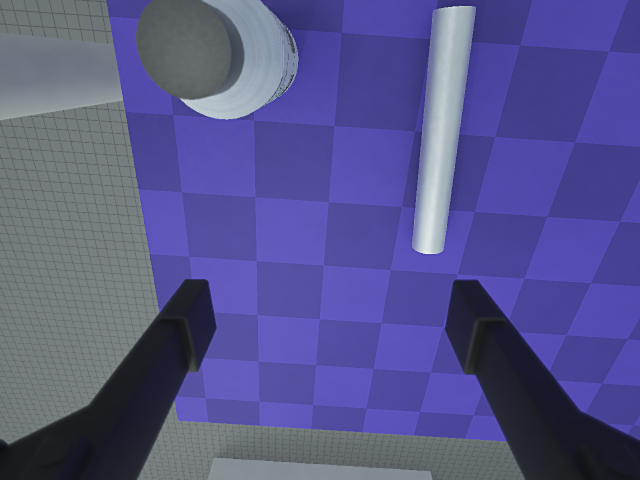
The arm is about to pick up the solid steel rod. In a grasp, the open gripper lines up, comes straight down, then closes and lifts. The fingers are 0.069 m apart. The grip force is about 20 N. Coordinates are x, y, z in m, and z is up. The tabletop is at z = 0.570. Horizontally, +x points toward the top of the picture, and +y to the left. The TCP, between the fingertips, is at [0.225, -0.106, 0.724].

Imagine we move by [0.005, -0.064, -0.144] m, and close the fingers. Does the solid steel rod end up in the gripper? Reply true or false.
true

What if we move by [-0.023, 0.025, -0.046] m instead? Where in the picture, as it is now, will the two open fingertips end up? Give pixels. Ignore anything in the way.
[195, 283] and [351, 283]

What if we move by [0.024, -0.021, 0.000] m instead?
[281, 231] and [545, 231]

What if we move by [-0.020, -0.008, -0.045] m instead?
[269, 279] and [428, 280]

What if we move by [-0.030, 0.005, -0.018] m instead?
[225, 339] and [407, 340]

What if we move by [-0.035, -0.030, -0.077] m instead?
[320, 272] and [451, 273]

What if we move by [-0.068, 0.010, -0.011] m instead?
[218, 424] and [388, 426]

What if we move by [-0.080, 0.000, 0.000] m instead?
[239, 469] and [415, 472]

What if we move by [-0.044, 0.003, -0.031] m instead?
[241, 344] and [402, 345]
